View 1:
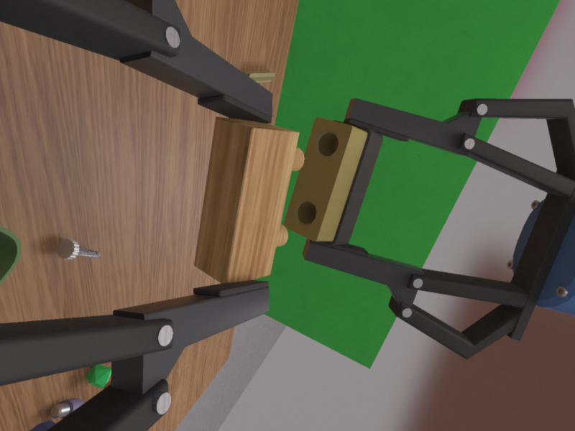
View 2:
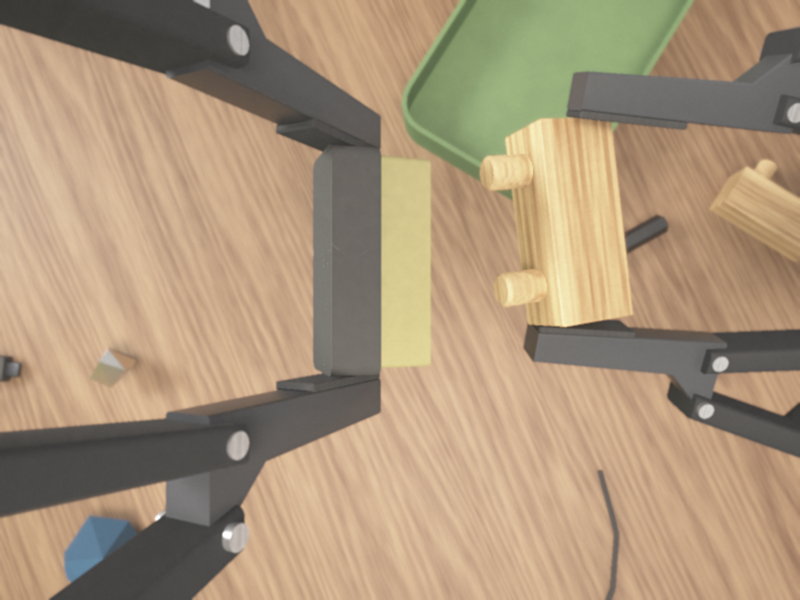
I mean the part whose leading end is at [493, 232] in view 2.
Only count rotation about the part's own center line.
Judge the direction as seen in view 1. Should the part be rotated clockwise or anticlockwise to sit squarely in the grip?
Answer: anticlockwise
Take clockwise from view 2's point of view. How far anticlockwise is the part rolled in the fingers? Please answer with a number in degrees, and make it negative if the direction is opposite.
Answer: 19.9
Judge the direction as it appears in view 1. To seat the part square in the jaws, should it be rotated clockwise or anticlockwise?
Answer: anticlockwise
